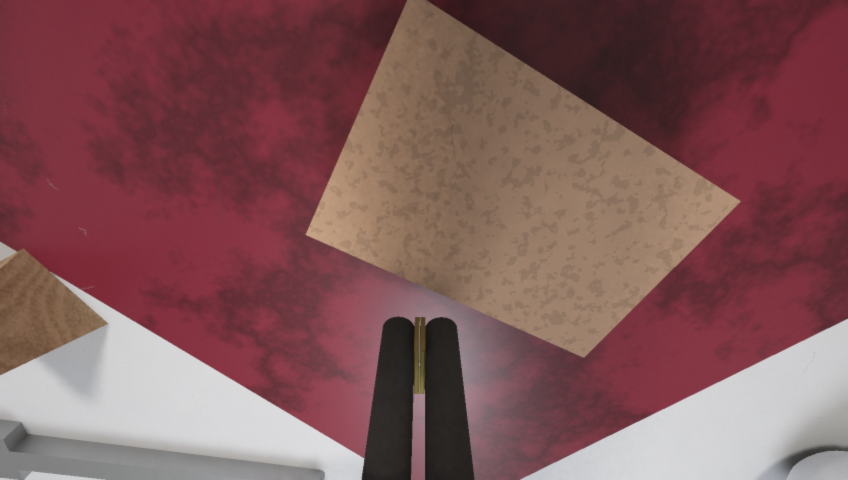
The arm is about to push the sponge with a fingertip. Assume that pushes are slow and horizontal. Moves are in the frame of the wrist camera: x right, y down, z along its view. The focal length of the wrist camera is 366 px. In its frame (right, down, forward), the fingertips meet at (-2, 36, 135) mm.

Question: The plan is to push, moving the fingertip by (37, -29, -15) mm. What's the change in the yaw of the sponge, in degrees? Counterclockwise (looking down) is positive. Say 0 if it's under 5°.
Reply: 27

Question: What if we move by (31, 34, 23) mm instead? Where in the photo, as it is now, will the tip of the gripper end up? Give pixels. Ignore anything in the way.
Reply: (493, 403)
